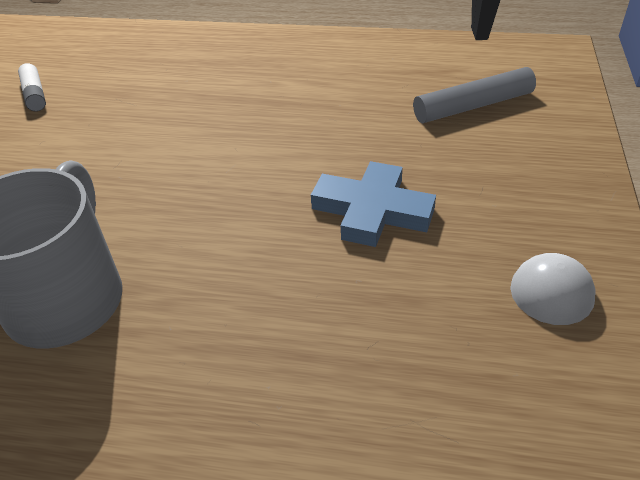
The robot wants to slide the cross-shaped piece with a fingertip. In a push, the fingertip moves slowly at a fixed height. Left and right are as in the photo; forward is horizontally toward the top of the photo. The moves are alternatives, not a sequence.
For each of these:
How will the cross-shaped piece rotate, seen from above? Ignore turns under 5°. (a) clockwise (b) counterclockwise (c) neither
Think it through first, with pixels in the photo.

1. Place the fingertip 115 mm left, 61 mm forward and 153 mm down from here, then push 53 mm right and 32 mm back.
Center of mass: (372, 202)
Path: (289, 186) to (359, 212)
Looking along the push, its line passes 17 mm right of the center of mass.
Pushing on the right turns it counterclockwise.
Answer: b

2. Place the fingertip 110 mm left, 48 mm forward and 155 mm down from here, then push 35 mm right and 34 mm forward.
Center of mass: (372, 202)
Path: (297, 199) to (342, 170)
Looking along the push, its line passes 44 mm left of the center of mass.
Pushing on the left turns it clockwise.
Answer: a

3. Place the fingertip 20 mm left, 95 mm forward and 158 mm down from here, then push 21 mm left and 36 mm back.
Center of mass: (372, 202)
Path: (407, 160) to (385, 189)
Looking along the push, its line passes 1 mm left of the center of mass.
That leaves almost no lever to turn it.
Answer: c

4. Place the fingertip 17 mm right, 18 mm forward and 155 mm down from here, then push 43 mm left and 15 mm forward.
Center of mass: (372, 202)
Path: (469, 221) to (407, 209)
Looking along the push, its line passes 1 mm left of the center of mass.
That leaves almost no lever to turn it.
Answer: c

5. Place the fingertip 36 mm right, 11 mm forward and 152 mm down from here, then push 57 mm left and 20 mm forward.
Center of mass: (372, 202)
Path: (497, 224) to (414, 208)
Looking along the push, its line passes 1 mm left of the center of mass.
That leaves almost no lever to turn it.
Answer: c

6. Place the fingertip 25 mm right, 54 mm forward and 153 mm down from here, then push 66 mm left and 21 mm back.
Center of mass: (372, 202)
Path: (472, 186) to (387, 207)
Looking along the push, its line passes 12 mm left of the center of mass.
Pushing on the left turns it clockwise.
Answer: a
